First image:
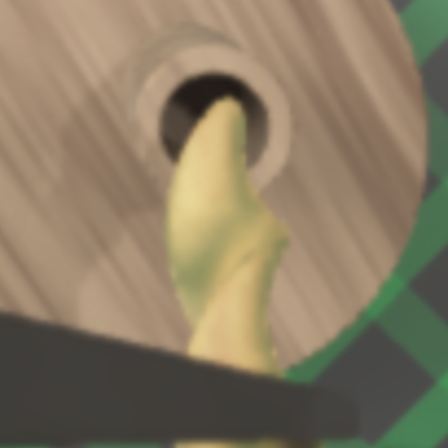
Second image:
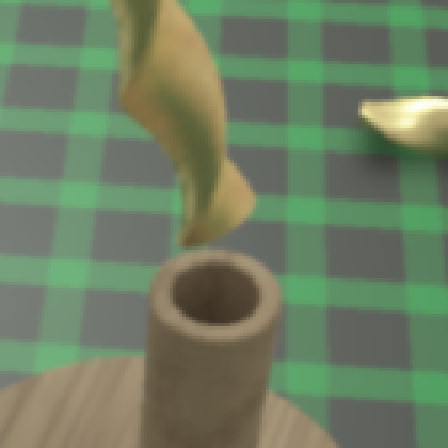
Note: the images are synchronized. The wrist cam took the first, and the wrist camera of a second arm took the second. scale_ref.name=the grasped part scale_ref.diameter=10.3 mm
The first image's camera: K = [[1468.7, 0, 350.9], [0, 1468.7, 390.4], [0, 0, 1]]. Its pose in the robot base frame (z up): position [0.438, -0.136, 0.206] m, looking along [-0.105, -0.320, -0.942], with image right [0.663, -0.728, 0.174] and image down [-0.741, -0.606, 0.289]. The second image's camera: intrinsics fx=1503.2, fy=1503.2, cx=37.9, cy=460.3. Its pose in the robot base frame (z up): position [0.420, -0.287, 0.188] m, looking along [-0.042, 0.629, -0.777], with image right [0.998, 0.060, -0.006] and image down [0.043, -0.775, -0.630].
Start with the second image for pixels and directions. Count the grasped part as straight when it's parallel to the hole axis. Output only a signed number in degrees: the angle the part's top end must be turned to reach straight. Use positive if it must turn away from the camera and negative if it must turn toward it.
15
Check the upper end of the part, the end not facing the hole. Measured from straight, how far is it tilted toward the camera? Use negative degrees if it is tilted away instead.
15°
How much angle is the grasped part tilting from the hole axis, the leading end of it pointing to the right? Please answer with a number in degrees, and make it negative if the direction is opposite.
16
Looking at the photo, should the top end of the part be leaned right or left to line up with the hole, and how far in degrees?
Right, 16°
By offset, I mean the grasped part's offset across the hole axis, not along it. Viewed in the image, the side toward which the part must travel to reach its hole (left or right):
Right
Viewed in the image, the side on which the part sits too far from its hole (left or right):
Left
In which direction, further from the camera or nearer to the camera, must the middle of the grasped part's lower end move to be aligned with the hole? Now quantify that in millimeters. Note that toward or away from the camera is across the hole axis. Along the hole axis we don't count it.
0 mm
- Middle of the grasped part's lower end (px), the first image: (218, 149)
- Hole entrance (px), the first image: (215, 128)
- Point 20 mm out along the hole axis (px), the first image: (236, 157)
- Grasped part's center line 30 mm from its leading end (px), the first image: (240, 345)
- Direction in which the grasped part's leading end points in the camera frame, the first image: [-0.13, -0.62, 0.78]
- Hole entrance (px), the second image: (216, 292)
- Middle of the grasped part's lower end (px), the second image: (216, 220)
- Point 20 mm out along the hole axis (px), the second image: (231, 161)
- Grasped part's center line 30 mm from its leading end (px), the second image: (151, 45)
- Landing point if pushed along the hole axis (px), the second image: (208, 291)
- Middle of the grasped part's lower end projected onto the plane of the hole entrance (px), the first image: (208, 134)
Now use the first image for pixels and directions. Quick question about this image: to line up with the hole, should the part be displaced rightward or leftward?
It should be displaced rightward.
